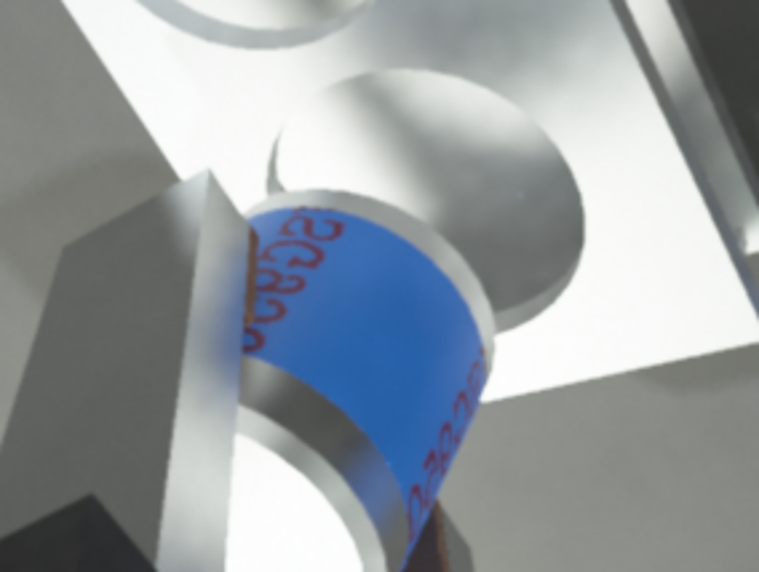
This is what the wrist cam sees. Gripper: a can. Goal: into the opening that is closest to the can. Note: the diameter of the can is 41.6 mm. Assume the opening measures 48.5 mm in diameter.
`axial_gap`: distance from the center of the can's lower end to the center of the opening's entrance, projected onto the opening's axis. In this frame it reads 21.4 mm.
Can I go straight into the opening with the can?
Not yet. Tilt the can's tail end 6° to the right and 2° away from the viewer, pivoting on its leading end. Move the can 3.3 mm to the right and 3.3 mm toward the viewer. Then push it straight in.
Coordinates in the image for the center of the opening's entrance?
(421, 215)
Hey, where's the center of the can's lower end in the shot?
(354, 312)
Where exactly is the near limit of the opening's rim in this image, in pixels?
(477, 85)
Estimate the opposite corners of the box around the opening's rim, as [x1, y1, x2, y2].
[265, 69, 586, 341]
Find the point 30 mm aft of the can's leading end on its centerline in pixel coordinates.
(267, 449)
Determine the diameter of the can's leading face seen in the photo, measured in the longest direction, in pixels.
272 px
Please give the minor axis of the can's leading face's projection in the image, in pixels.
206 px
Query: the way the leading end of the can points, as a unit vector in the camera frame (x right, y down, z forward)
[0.37, -0.55, 0.74]
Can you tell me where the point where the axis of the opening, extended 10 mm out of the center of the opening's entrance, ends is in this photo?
(404, 255)
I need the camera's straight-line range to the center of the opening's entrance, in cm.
20.8 cm
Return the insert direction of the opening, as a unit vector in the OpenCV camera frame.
[0.29, -0.62, 0.73]
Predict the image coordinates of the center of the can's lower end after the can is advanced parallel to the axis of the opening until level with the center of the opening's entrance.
(393, 223)
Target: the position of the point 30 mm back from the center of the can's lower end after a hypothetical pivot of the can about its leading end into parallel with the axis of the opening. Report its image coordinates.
(287, 465)
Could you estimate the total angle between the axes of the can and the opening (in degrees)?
6°
